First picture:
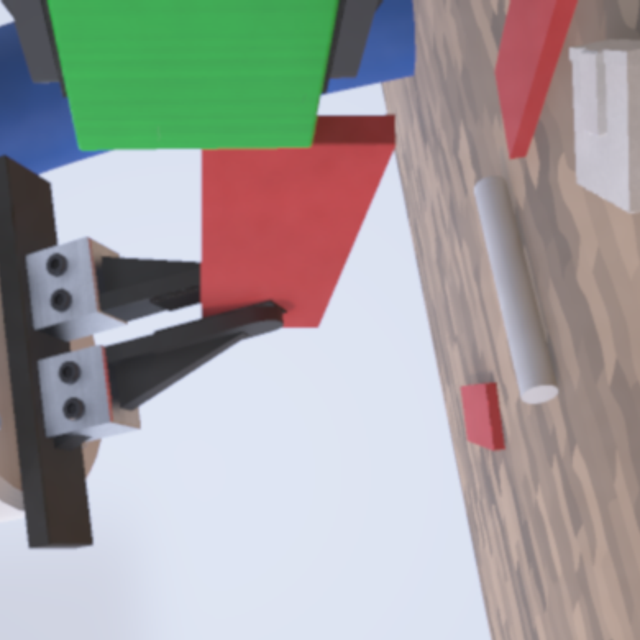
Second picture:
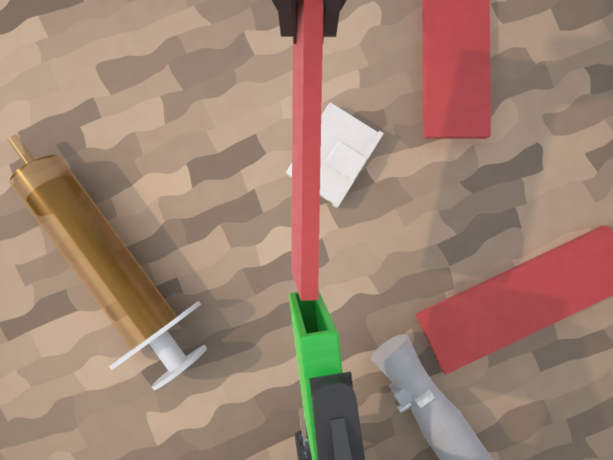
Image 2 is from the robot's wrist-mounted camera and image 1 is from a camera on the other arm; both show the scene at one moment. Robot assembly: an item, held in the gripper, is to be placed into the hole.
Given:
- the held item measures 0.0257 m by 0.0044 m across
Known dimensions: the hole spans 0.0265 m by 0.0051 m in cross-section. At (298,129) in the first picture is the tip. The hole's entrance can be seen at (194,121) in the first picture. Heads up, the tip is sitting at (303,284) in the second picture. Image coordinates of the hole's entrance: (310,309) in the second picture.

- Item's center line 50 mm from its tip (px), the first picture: (271,263)
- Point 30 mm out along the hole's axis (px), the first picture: (196,236)
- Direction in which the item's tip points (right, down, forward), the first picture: [-0.01, -0.14, -0.99]
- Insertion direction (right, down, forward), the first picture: [-0.01, -0.26, -0.97]
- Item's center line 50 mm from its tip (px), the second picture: (305,99)
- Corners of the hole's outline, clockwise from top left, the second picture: (295,293), (313,291), (329,330), (306,333)
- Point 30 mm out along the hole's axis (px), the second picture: (296,191)
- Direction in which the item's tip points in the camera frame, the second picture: [-0.01, 0.98, 0.17]
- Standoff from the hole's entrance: 2 mm
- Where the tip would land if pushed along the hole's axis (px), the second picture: (304,291)
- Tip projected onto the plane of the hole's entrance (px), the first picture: (299,120)
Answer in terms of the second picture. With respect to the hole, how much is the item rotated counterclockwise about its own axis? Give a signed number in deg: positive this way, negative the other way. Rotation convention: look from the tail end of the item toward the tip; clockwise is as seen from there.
0
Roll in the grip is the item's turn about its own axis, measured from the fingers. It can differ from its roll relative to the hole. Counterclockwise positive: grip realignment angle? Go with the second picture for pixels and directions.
-7°
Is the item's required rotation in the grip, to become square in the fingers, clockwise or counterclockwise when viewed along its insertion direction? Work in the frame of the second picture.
Clockwise
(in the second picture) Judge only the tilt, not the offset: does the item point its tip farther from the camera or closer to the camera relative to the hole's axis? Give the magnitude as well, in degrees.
Closer, 1°
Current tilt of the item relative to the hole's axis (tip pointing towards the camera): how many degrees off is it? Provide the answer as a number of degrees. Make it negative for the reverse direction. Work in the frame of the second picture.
+1
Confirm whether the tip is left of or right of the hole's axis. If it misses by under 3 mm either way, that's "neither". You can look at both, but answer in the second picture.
neither
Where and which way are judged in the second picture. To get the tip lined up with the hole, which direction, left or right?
Right
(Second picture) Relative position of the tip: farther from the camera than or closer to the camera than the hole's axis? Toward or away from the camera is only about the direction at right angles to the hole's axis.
Farther
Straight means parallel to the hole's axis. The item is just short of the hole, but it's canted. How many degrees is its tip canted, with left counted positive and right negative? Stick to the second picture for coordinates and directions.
+7°
